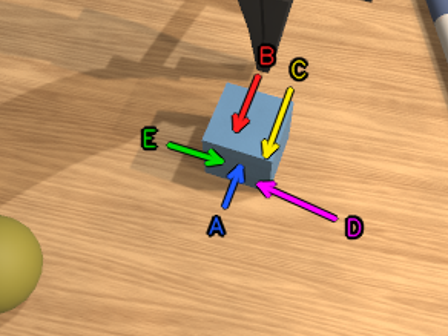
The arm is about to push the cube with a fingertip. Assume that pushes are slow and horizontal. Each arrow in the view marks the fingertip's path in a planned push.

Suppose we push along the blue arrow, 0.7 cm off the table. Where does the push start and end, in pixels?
From [224, 206] to [240, 167]

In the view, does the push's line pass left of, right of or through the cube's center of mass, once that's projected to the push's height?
Through it

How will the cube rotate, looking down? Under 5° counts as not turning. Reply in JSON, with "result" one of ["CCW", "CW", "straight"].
{"result": "straight"}
